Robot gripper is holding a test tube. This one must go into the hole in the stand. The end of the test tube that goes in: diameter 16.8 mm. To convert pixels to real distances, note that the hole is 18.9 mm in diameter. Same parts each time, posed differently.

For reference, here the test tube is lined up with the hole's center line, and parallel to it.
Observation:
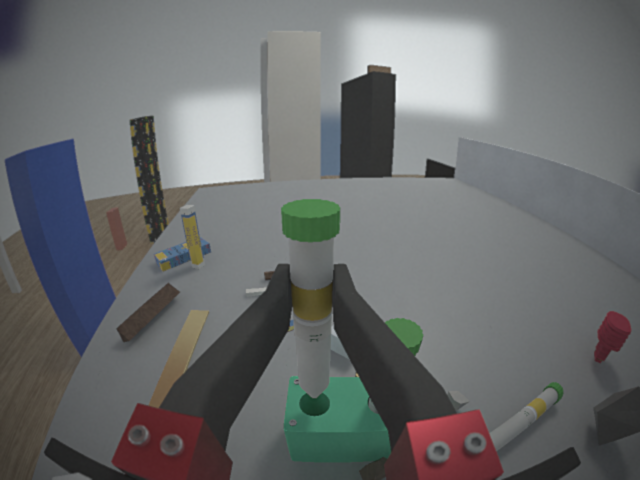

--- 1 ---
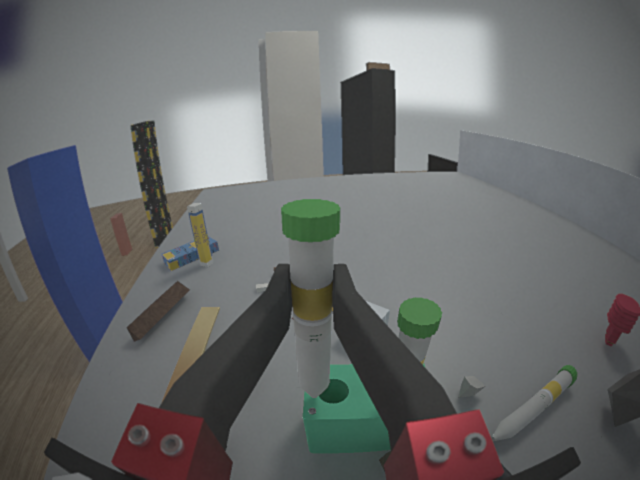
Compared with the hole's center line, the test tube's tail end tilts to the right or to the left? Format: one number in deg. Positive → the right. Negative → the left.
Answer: 2
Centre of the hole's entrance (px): (333, 390)
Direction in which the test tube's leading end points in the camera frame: [0.00, 0.90, 0.43]

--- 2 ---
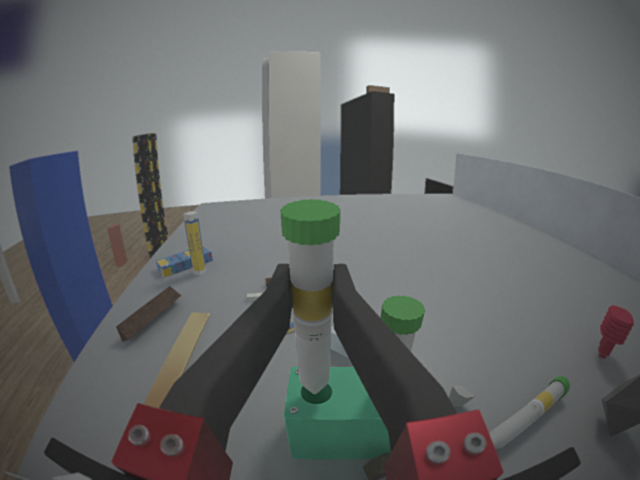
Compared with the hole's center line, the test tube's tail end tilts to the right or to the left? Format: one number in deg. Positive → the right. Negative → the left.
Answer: 0
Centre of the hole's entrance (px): (316, 391)
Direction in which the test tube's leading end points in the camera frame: [0.00, 0.89, 0.46]

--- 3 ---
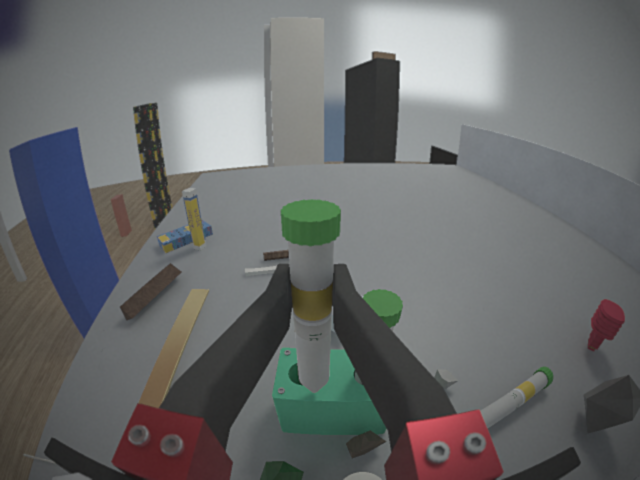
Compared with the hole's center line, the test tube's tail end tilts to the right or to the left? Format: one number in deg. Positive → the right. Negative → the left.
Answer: 0
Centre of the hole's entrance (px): (302, 373)
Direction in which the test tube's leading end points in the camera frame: [0.00, 0.88, 0.47]

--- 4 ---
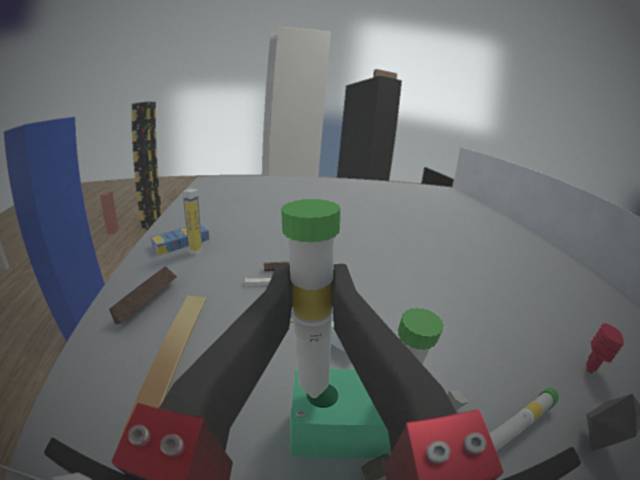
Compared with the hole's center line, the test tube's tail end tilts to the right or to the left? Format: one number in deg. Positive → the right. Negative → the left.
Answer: -5
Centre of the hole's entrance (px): (322, 394)
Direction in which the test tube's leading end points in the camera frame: [0.00, 0.90, 0.43]

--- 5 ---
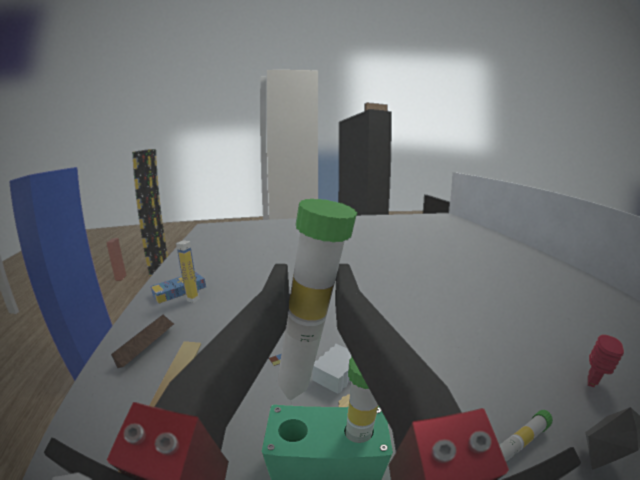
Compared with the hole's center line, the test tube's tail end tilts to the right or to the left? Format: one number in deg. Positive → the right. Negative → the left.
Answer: 9
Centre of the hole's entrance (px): (293, 430)
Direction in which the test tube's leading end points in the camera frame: [-0.18, 0.90, 0.39]

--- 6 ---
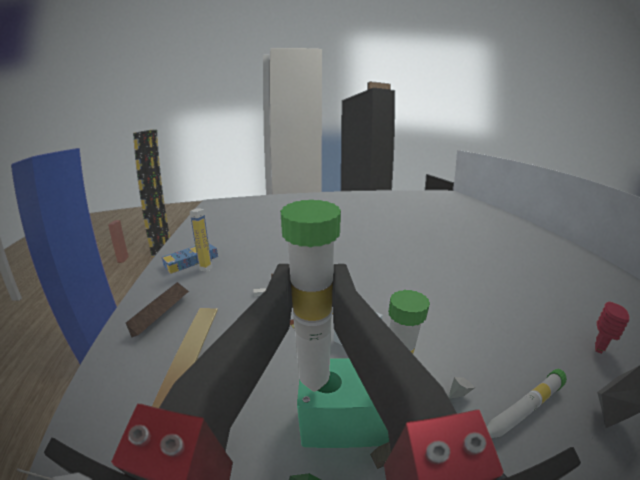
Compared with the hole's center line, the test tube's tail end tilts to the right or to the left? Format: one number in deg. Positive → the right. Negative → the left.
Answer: 0
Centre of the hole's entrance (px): (326, 381)
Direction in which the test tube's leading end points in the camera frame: [0.00, 0.88, 0.48]

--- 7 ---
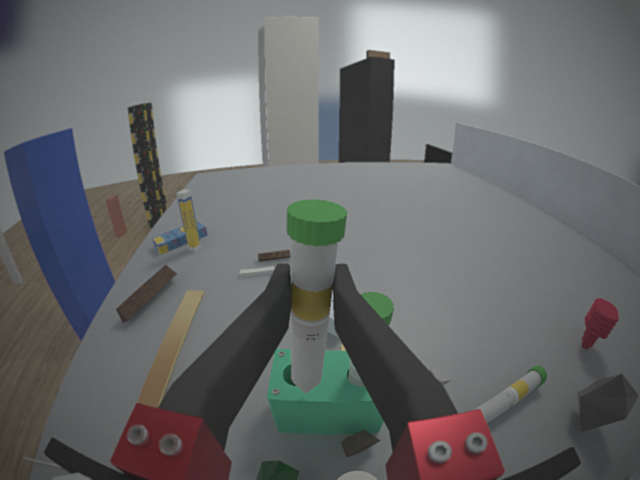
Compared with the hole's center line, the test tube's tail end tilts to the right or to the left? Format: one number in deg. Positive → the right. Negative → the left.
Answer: 4
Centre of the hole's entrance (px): (297, 374)
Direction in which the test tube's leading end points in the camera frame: [-0.07, 0.88, 0.47]
